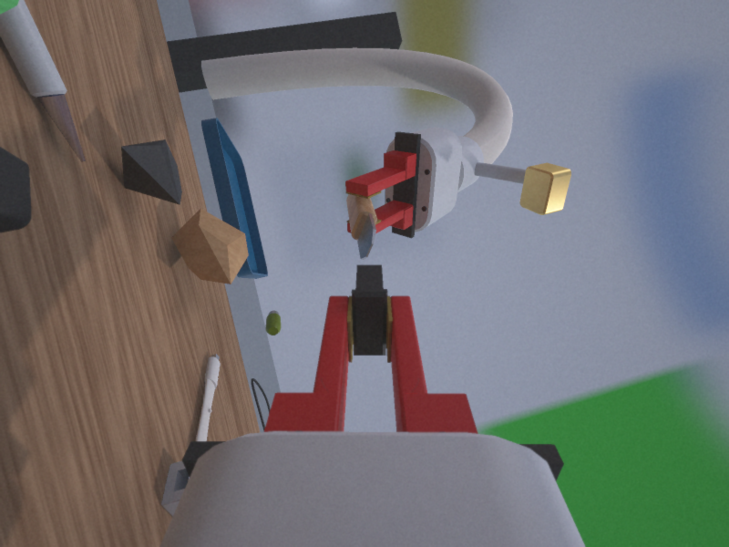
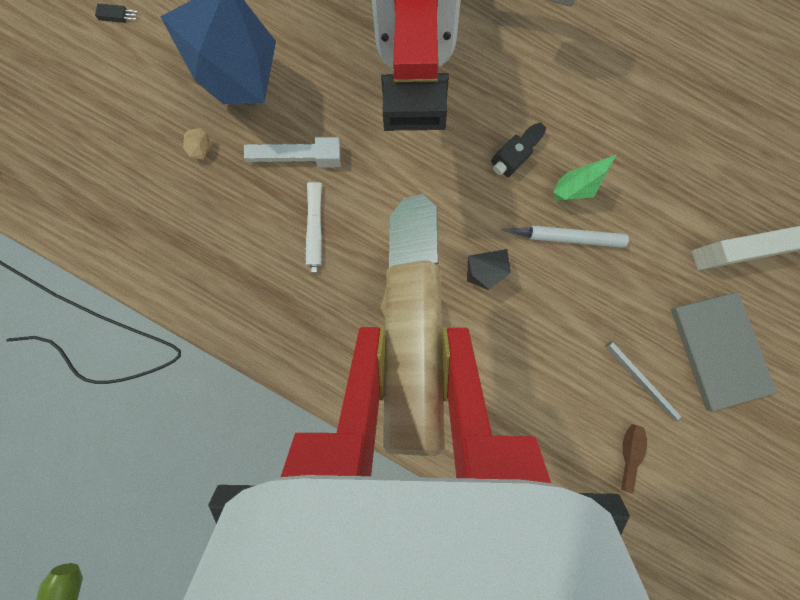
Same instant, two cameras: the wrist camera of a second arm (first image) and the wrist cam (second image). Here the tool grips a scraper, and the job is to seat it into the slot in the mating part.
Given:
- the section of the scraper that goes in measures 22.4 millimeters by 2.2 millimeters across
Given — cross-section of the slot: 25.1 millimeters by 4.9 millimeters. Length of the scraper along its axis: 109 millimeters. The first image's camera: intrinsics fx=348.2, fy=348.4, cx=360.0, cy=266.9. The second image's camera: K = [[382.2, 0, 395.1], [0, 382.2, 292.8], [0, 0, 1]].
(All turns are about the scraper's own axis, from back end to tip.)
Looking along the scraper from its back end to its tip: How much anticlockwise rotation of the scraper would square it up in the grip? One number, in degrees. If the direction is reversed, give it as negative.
-22
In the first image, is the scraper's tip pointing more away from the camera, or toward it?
toward
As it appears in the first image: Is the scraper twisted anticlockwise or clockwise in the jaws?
clockwise
